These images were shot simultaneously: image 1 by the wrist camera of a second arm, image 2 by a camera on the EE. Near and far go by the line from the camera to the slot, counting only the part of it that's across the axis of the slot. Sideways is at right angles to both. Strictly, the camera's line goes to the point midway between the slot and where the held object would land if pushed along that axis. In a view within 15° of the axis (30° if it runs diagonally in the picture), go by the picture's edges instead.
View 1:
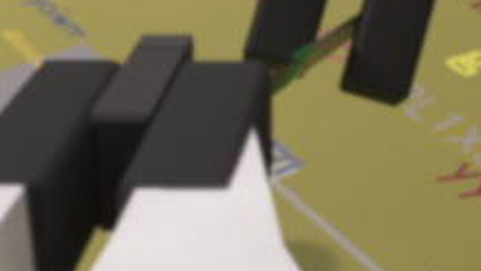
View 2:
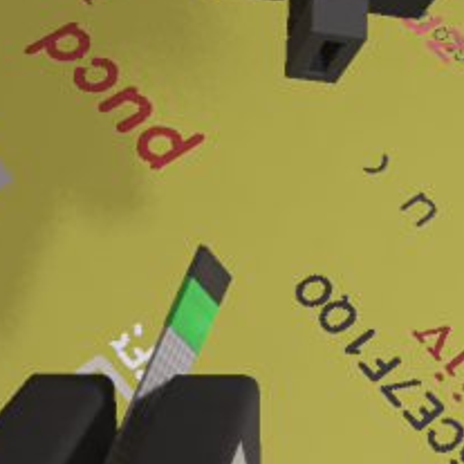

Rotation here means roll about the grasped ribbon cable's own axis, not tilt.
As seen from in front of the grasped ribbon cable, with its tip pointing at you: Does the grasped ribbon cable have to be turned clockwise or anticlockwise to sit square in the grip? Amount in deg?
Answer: anticlockwise, 16°
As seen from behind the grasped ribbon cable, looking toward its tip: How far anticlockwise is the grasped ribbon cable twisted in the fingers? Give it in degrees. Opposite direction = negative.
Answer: 16
